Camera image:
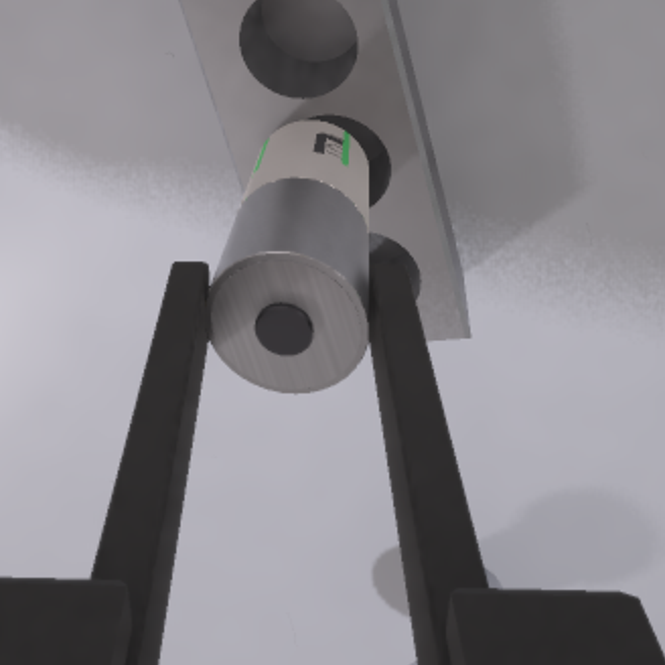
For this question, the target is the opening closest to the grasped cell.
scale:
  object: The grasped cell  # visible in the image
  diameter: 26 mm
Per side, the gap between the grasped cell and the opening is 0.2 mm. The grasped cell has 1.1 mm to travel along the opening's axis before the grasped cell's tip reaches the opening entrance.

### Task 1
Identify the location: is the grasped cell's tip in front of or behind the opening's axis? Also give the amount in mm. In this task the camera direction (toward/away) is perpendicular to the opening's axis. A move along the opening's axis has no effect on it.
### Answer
2.0 mm behind

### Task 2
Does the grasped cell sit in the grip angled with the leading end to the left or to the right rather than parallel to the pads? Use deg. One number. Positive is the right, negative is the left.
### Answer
7

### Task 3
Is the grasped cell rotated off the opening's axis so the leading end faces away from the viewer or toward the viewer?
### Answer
away

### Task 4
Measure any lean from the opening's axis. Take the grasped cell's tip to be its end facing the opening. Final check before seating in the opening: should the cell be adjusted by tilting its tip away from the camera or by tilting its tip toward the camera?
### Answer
It should be adjusted by tilting its tip 4° toward the camera.

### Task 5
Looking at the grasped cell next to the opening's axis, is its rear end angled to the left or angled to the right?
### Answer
right
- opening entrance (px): x=333, y=166
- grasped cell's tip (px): x=312, y=171
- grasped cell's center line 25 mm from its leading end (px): x=301, y=233
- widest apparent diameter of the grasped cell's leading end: 113 px
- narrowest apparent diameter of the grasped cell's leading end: 100 px
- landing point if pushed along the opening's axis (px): x=313, y=169
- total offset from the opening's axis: 4.8 mm
